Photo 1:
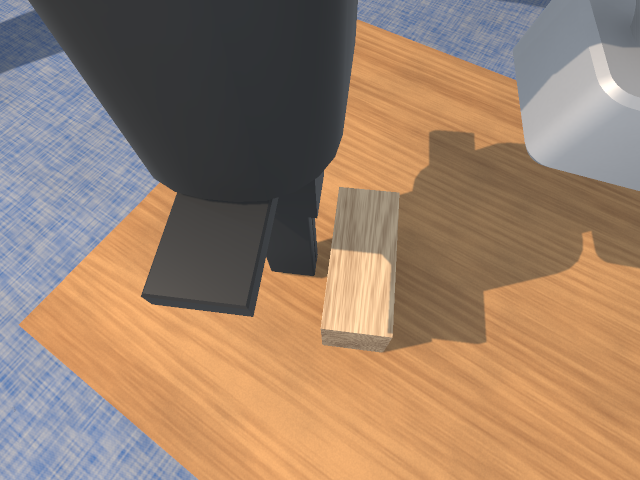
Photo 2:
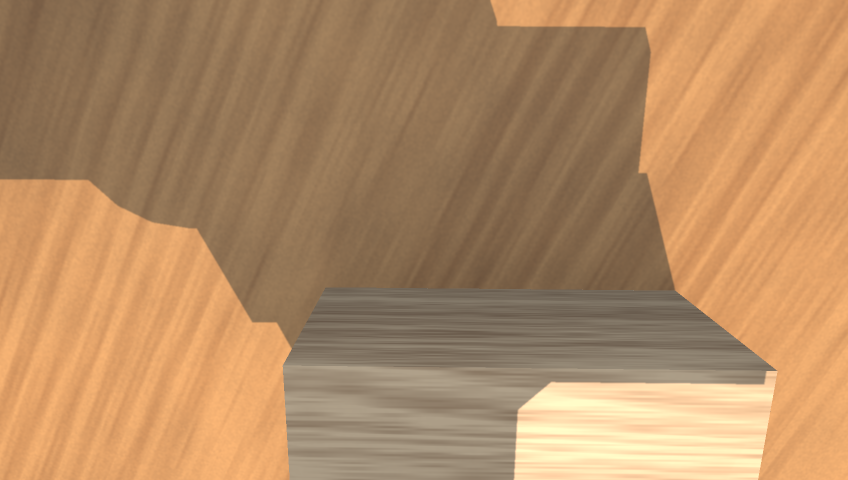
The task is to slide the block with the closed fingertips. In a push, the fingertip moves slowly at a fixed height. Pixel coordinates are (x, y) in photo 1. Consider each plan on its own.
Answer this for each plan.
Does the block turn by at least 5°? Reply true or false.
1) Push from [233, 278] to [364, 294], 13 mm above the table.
true
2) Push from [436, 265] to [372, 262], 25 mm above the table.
false
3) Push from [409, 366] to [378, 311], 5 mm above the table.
true
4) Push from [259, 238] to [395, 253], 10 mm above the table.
true
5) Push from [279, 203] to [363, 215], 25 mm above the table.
true
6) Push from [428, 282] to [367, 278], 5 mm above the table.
false
